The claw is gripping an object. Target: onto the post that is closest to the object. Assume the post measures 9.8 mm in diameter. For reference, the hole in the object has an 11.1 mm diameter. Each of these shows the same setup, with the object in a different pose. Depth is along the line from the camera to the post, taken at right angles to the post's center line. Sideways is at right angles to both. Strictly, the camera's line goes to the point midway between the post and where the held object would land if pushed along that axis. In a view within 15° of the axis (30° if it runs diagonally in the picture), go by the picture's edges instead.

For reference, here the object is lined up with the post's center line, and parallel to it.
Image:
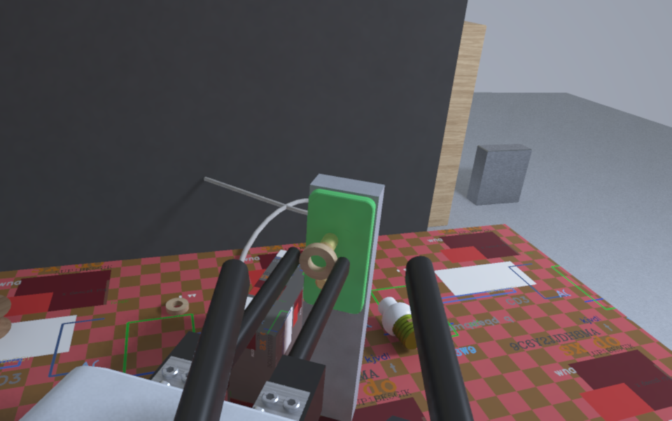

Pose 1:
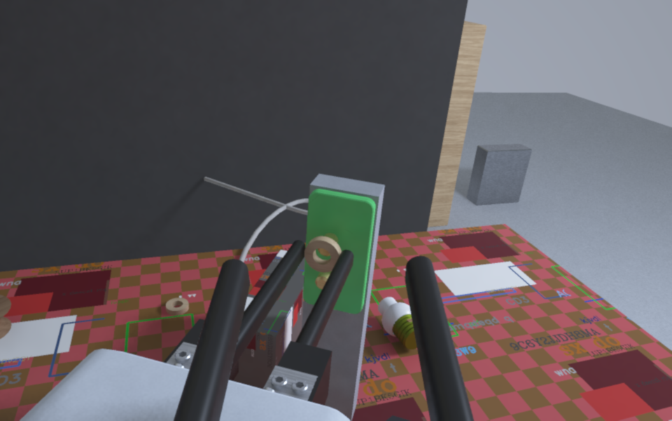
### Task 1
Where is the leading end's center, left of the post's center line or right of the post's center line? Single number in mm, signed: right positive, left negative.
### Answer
0
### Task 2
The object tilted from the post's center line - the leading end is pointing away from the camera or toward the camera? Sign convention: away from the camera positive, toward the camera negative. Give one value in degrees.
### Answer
0
